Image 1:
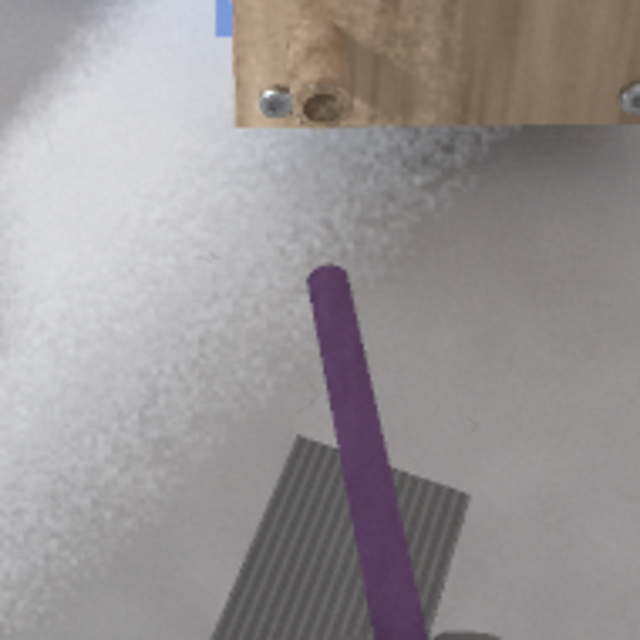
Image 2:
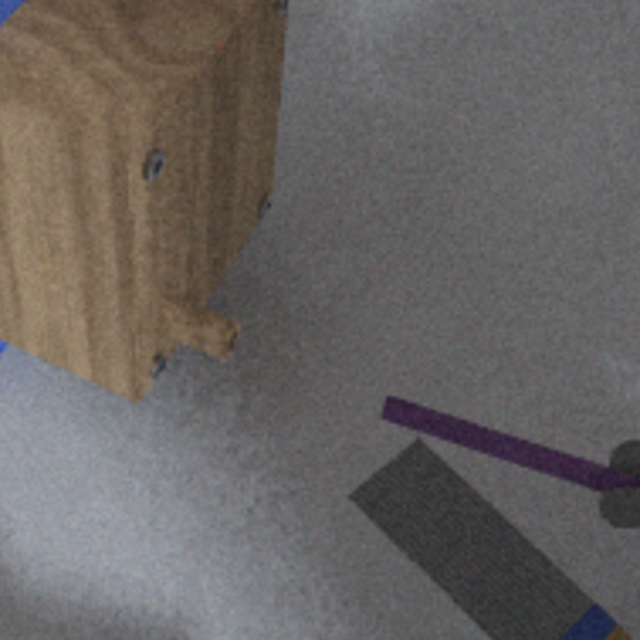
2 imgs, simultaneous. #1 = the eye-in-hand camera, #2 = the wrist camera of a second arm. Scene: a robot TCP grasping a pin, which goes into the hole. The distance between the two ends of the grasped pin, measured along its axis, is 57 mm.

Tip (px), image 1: (327, 277)
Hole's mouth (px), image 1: (322, 108)
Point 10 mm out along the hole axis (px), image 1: (328, 166)
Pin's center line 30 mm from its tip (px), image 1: (380, 538)
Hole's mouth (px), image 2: (231, 342)
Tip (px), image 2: (383, 406)
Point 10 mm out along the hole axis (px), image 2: (283, 364)
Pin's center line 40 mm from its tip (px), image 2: (610, 481)
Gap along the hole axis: 29.0 mm
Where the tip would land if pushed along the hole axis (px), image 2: (228, 339)
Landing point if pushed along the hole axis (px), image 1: (310, 93)
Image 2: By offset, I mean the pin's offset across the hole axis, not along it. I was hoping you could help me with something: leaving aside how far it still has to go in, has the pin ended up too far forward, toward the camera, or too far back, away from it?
forward
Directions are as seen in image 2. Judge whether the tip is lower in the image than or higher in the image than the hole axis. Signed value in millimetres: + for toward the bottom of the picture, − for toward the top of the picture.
-0.2
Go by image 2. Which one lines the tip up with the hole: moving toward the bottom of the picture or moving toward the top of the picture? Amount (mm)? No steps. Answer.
Down, 0.2 mm
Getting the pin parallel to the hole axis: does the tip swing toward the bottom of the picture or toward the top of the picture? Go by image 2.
Up
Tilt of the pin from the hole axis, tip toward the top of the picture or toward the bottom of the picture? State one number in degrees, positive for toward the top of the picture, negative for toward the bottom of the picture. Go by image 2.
-5
